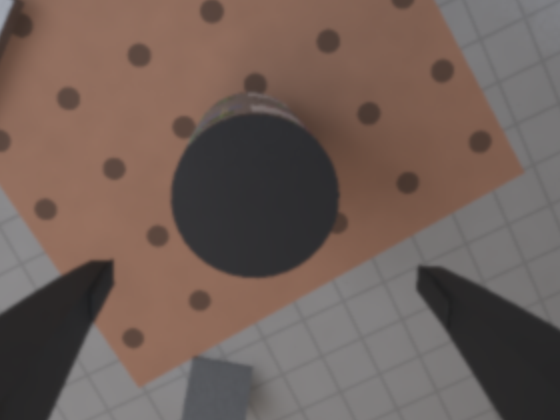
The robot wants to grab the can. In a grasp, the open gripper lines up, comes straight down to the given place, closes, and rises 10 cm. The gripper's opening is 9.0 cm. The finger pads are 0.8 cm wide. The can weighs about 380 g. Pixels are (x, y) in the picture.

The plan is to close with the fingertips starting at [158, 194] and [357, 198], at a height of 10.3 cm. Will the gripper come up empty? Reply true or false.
false
